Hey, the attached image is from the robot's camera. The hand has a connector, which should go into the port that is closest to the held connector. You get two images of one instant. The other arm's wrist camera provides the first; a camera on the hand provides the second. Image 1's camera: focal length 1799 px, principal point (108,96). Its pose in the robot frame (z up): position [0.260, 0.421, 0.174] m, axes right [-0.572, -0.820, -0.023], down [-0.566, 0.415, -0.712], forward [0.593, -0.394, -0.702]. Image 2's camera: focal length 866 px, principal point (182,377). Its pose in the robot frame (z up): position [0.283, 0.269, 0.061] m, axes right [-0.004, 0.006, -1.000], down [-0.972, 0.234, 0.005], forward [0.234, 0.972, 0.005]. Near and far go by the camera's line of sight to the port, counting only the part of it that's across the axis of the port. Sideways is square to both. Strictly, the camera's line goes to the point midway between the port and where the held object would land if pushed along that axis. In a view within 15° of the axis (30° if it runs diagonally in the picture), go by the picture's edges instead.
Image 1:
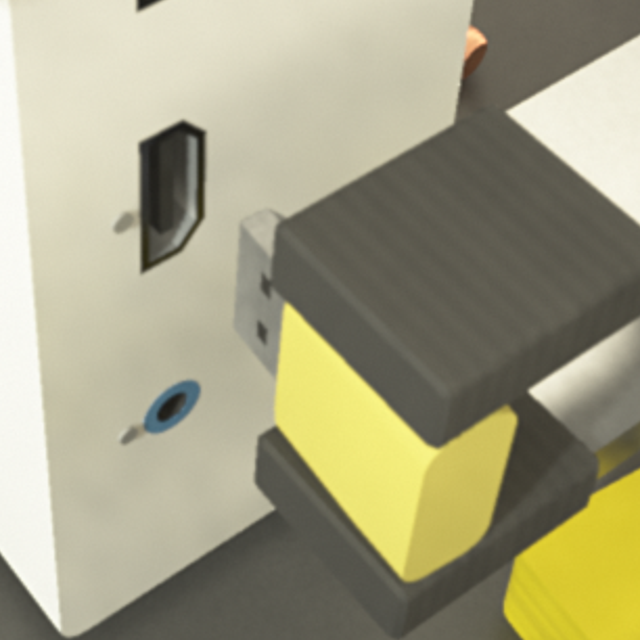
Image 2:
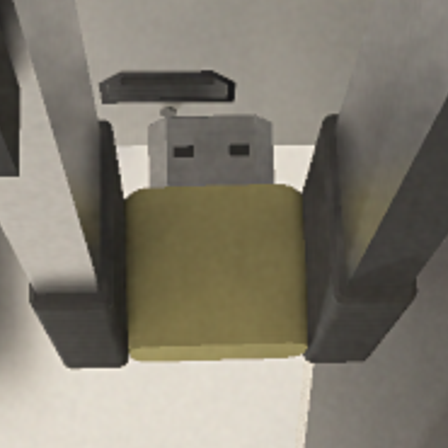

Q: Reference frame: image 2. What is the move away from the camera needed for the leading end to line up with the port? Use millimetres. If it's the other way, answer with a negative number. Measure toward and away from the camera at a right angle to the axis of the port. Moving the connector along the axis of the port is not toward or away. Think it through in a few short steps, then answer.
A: Image 2: leading end at (209,123), port at (167,87)
Image 1: leading end at (257,263), port at (172,193)
Let g be the gap along the axis, d the offset away from image 2's camera, and s the offset to the right in image 2
s ≈ 4.9 mm
In image 2 it looks 3.9 mm out along the axis: 0.85 g + 0.53 d - 0.01 s = 3.9
In image 1 it looks 0.9 mm across the axis (right is positive): -0.88 d - 0.47 s = 0.9
Solving: g = 6.9 mm, d = -3.6 mm
Answer: 3.6
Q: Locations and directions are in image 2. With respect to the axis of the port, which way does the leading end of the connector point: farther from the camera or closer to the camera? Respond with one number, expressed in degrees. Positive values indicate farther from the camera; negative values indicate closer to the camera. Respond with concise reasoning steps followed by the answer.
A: Leading end at (209,123)
20 mm back along its center line: (215,295)
If it were straight, that would be at (211,291)
The difference has a component of 4.2 px farther from the camera
At about 3.04 px/mm, that's 4.2 / 3.04 = 1.4 mm
Its tail end leans asin(1.4 / 20) = 4° that way, so its leading end points closer to the camera
Answer: -4
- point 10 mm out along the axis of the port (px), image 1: (247,268)
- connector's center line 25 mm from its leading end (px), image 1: (446,486)
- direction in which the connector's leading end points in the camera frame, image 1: [-0.51, -0.61, 0.60]
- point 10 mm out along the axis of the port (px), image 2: (167,164)
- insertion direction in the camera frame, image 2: [0.00, -0.97, 0.23]
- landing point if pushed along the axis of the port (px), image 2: (208,69)
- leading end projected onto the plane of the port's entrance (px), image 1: (206,212)
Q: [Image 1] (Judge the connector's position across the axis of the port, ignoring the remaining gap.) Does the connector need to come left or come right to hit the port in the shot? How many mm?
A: Left, 0.9 mm
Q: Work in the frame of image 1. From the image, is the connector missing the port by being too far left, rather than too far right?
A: No
